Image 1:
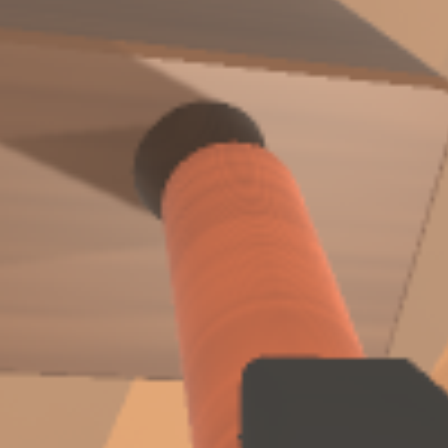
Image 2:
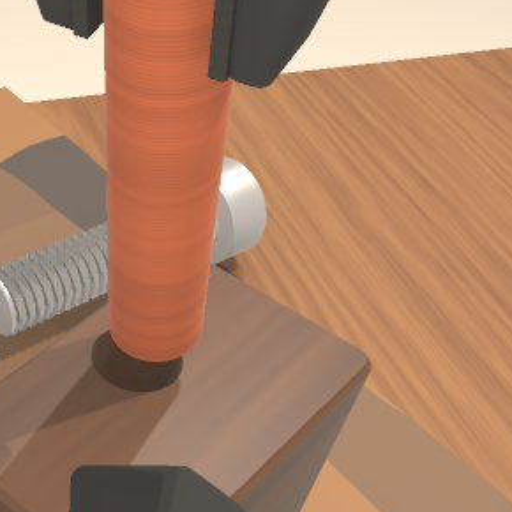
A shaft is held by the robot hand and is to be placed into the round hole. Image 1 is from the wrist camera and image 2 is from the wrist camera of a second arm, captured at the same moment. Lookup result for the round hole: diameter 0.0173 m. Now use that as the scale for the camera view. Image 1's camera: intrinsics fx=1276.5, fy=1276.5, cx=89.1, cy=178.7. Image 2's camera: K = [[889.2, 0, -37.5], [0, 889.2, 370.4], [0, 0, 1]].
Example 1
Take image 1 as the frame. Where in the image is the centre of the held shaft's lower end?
(230, 207)
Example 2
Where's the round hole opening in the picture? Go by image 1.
(200, 165)
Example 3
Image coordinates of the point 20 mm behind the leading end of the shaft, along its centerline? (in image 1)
(250, 282)
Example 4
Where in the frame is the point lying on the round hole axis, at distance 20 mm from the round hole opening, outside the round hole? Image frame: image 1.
(250, 235)
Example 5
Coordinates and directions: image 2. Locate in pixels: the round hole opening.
(136, 357)
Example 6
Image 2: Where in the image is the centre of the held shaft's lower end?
(155, 324)
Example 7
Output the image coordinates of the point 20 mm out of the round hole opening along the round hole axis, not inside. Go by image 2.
(153, 278)
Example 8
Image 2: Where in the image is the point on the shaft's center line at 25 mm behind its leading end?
(160, 230)
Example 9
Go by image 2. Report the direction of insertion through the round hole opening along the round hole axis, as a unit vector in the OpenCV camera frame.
[0.00, 0.67, 0.74]
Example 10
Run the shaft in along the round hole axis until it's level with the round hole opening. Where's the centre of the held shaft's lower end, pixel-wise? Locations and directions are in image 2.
(148, 357)
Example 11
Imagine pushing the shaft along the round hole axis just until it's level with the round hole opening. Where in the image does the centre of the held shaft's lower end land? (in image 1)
(209, 177)
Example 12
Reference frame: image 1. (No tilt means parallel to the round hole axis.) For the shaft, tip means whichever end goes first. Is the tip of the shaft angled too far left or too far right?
Too far right
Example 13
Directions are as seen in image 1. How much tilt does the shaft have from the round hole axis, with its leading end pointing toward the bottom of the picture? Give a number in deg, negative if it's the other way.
2
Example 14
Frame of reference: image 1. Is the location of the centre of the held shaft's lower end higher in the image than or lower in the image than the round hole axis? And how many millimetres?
2 mm lower
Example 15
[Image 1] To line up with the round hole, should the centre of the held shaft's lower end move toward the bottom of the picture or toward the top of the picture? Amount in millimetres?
2 mm up
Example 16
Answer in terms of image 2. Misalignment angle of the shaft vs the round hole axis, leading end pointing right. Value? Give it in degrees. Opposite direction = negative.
6
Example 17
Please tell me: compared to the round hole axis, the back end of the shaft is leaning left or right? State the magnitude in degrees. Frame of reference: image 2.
6 degrees left
